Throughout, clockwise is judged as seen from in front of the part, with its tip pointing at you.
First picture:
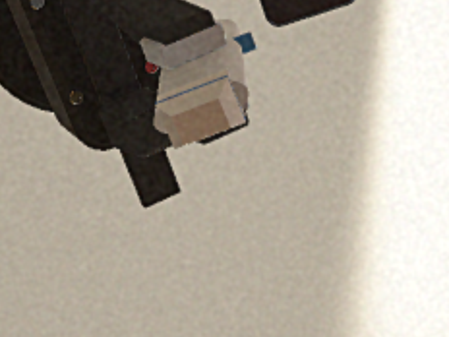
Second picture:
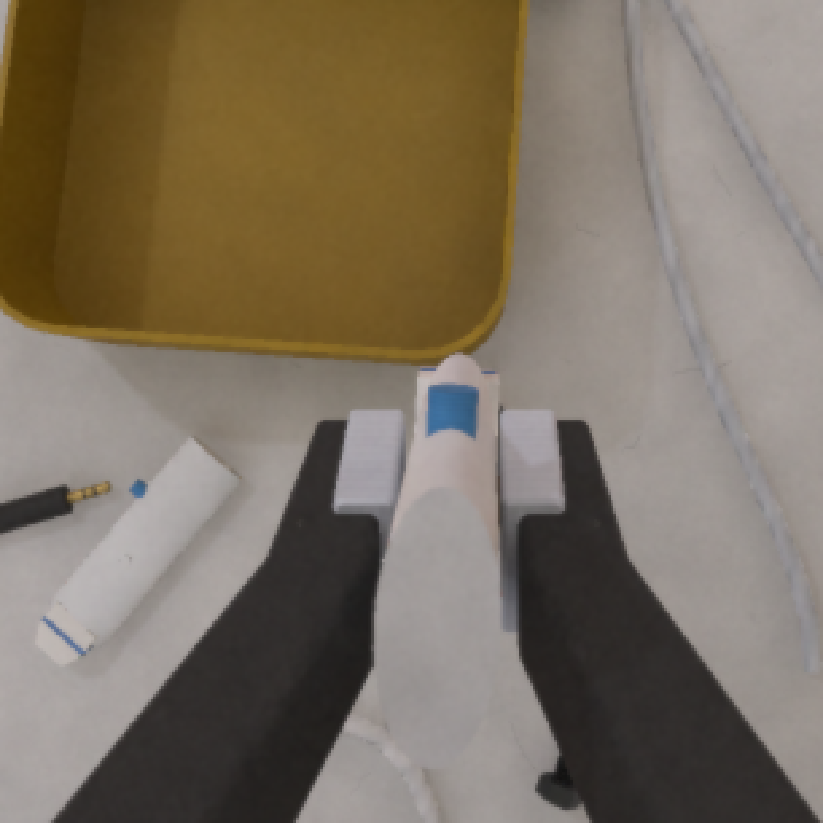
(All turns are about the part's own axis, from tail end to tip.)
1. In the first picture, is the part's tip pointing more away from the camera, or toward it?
Toward

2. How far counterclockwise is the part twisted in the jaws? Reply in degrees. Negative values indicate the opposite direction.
2.9
